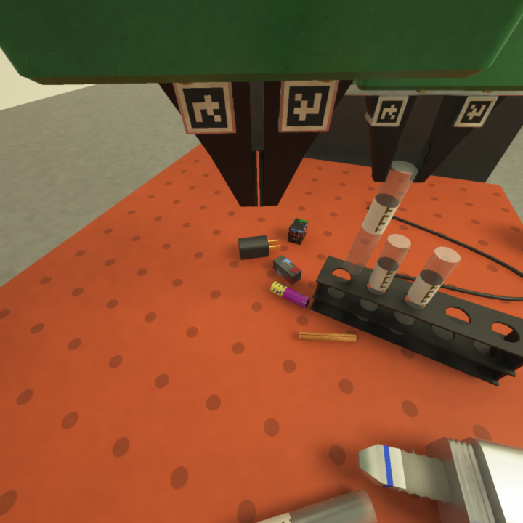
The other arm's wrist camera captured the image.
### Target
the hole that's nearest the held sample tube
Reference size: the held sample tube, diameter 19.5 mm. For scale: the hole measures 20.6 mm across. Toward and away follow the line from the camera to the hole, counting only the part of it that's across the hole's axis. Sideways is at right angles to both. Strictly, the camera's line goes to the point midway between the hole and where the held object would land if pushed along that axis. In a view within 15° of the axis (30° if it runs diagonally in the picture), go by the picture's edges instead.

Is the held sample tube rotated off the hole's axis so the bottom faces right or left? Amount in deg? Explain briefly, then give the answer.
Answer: Bottom at (351, 268)
50 mm back along its center line: (369, 234)
If it were straight, that would be at (364, 231)
The difference has a component of 5.4 px right
At about 1.14 px/mm, that's 5.4 / 1.14 = 4.7 mm
Its top leans asin(4.7 / 50) = 5° that way, so its bottom points left
=> left, 5 degrees
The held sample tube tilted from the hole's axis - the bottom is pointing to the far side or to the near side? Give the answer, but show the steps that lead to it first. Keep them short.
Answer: Bottom at (351, 268)
50 mm back along its center line: (369, 234)
If it were straight, that would be at (364, 231)
The difference has a component of 0.9 px to the near side
At about 0.64 px/mm, that's 0.9 / 0.64 = 1.4 mm
Its top leans asin(1.4 / 50) = 2° that way, so its bottom points to the far side
=> far side
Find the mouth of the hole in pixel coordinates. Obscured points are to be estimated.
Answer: (341, 274)
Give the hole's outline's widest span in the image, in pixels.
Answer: 19 px
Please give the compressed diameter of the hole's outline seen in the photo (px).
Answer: 13 px
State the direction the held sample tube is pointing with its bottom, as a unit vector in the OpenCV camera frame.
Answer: [-0.06, 0.66, 0.75]
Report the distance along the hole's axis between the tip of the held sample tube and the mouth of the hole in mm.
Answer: 12.4 mm
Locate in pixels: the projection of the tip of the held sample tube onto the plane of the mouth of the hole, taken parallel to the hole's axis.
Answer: (349, 276)
